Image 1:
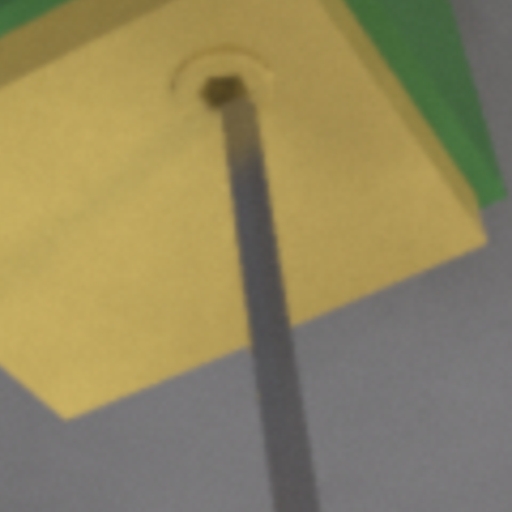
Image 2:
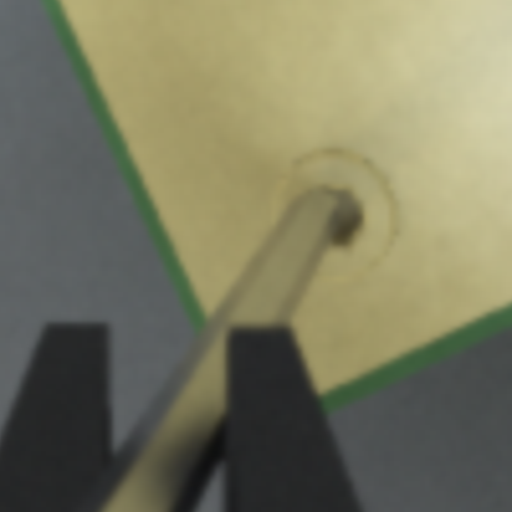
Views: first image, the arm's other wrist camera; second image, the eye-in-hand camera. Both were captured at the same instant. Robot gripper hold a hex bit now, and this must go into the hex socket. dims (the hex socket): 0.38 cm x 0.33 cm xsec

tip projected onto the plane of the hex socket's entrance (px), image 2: (317, 208)

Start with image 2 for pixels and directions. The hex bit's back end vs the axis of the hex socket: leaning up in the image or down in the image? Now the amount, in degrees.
up, 1°
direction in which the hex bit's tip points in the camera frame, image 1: [-0.15, -0.68, 0.72]
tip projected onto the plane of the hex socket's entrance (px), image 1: (236, 98)
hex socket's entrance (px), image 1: (223, 94)
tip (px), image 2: (316, 212)
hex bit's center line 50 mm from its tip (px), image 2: (194, 415)
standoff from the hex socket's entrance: 0.14 cm
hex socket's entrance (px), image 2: (332, 217)
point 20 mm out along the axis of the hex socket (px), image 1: (247, 297)
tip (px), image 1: (237, 110)
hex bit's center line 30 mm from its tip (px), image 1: (286, 444)
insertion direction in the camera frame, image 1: [-0.13, -0.67, 0.73]

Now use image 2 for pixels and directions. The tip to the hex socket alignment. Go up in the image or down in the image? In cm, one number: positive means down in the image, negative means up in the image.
+0.05

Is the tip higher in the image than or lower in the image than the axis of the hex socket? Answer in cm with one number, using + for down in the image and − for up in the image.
-0.05

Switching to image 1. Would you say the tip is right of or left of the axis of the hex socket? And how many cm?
right, 0.09 cm

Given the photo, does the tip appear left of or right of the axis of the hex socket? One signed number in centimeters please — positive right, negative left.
+0.09
